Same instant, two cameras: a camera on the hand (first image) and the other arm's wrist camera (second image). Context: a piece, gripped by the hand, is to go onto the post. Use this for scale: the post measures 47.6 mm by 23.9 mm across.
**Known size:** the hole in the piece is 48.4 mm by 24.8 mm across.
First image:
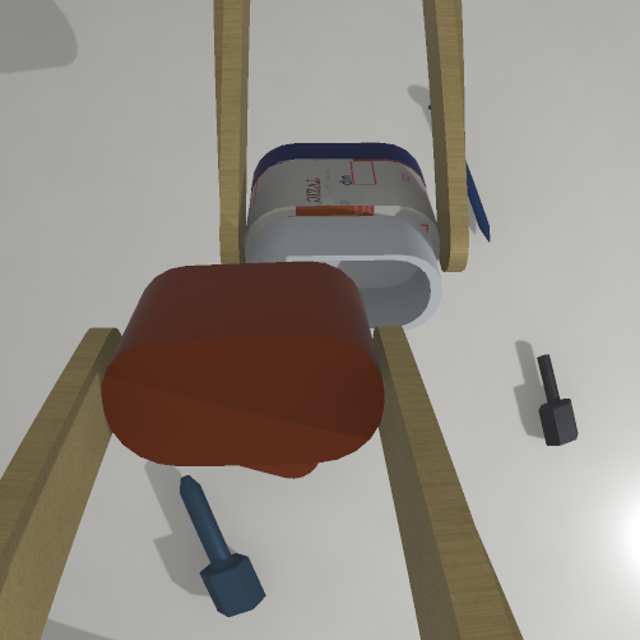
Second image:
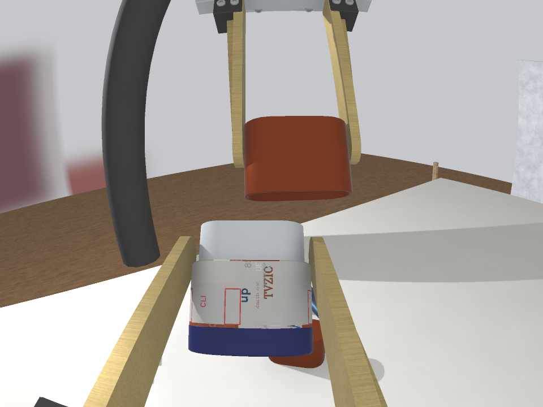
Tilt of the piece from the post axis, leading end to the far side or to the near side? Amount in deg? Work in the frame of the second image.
Far side, 14 degrees
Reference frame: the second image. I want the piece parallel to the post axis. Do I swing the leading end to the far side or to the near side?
Near side
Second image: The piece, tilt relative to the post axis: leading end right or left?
Right
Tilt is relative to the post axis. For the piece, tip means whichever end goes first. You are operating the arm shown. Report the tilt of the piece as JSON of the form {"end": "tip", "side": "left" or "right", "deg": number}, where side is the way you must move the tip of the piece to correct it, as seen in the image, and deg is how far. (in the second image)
{"end": "tip", "side": "left", "deg": 2}
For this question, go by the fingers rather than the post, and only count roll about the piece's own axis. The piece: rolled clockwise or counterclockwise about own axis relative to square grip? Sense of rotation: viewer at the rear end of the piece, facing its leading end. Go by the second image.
Counterclockwise
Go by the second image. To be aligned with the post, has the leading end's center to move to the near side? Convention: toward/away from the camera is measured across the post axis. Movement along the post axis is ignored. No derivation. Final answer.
No
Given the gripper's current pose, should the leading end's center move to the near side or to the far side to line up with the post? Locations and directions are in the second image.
Far side
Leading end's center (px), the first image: [250, 319]
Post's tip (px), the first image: [345, 295]
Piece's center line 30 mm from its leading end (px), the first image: [242, 391]
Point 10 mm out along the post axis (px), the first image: [347, 322]
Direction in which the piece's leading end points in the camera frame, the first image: [-0.02, -0.36, 0.93]
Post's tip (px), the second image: [252, 228]
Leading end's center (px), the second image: [299, 196]
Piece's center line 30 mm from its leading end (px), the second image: [295, 136]
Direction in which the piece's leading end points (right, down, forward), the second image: [0.04, 0.99, -0.13]
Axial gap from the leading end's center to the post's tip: 14.4 mm
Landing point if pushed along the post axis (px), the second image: [300, 225]
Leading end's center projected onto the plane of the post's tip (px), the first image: [254, 280]
